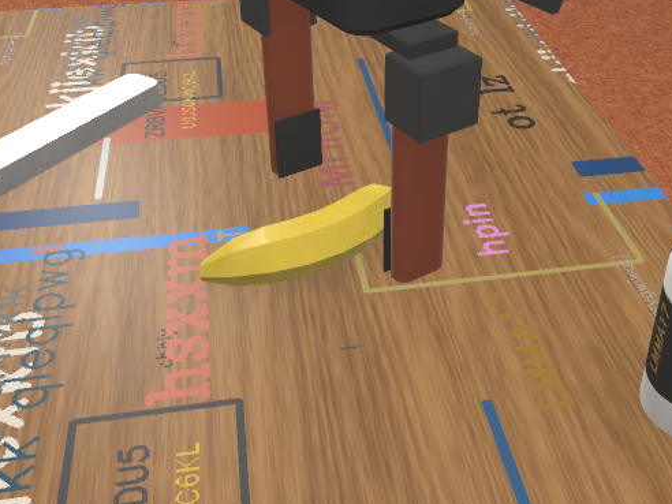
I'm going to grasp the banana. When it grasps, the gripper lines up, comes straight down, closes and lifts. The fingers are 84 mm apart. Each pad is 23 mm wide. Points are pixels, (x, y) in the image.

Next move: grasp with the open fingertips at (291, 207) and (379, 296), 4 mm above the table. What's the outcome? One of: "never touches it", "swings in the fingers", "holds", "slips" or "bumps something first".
holds
